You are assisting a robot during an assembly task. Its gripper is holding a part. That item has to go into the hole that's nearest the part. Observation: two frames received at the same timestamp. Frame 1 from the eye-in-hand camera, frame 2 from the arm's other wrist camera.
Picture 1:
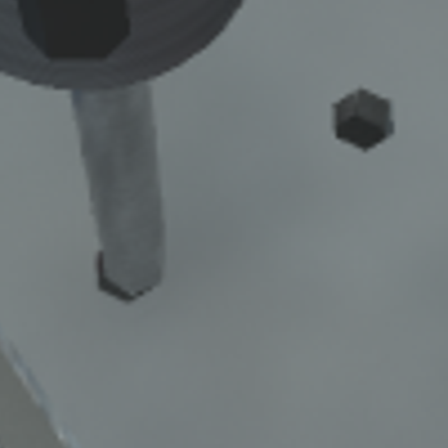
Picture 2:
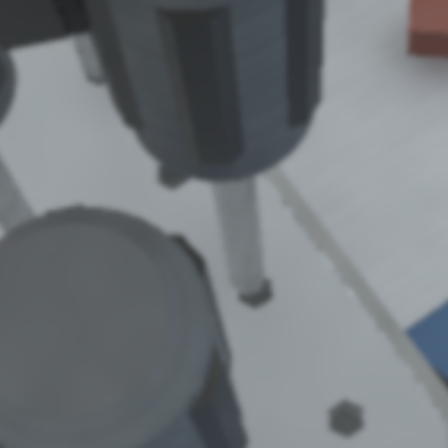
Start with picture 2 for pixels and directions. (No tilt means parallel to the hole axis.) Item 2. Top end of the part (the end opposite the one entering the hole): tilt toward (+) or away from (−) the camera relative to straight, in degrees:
2°
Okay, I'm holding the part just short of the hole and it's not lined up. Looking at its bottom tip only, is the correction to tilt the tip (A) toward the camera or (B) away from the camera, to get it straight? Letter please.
A
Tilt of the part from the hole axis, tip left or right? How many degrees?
1 deg left
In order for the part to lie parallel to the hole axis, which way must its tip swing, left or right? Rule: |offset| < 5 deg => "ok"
ok
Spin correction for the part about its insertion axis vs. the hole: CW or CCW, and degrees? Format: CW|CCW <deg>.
CCW 11
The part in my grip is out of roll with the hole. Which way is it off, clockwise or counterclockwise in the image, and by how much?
Clockwise, by 11°.
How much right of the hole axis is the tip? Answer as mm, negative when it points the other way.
-0.9
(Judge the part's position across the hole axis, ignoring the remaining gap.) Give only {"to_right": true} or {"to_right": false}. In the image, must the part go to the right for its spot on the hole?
{"to_right": true}
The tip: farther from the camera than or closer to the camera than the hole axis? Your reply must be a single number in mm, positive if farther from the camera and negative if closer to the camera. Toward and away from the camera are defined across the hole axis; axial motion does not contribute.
0.9
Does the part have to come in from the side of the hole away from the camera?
Yes
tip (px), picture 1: [136, 266]
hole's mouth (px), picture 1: [126, 269]
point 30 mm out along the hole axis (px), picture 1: [115, 165]
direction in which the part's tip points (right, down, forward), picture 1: [0.00, 0.33, 0.94]
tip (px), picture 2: [247, 279]
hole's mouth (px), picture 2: [255, 290]
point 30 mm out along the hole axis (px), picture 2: [242, 220]
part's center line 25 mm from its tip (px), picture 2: [239, 225]
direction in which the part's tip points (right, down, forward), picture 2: [0.00, 0.33, 0.94]
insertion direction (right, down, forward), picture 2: [0.02, 0.37, 0.93]
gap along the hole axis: 3.6 mm
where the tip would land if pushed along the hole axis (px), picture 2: [249, 286]
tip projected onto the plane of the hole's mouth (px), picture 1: [137, 276]
